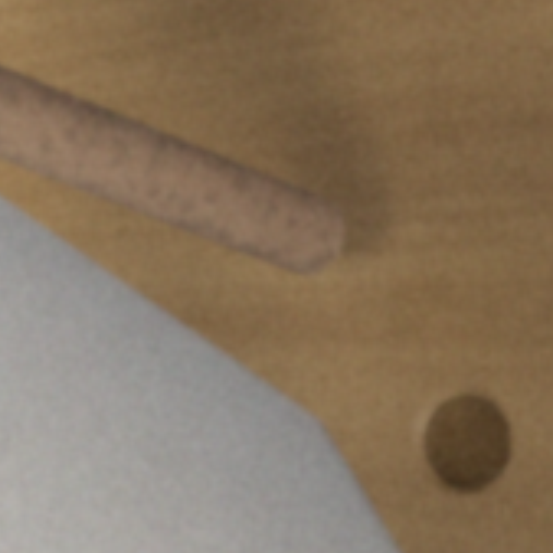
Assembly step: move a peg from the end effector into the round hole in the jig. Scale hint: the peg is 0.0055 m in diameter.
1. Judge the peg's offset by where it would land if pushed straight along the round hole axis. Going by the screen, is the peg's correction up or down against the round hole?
The correction is down on the screen.

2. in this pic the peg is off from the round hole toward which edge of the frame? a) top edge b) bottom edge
a

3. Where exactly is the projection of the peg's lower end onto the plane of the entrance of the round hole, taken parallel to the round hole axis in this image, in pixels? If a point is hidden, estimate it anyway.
(373,264)

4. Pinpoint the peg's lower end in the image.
(310,235)

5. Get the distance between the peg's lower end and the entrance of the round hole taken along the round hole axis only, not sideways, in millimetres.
6 mm

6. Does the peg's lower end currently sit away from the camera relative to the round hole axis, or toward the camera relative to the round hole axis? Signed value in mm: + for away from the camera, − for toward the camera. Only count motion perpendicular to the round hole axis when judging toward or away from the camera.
+11

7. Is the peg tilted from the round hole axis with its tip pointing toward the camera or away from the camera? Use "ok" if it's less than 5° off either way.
ok

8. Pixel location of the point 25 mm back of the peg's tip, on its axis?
(23,121)

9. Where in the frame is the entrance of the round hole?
(461,439)

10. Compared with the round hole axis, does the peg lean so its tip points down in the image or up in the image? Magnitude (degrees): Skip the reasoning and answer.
Up, 2°

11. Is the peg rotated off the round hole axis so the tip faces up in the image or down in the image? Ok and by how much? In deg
Up, 2°

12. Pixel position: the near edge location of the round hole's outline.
(502,459)

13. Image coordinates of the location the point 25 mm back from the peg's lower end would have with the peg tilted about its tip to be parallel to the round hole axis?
(33,110)
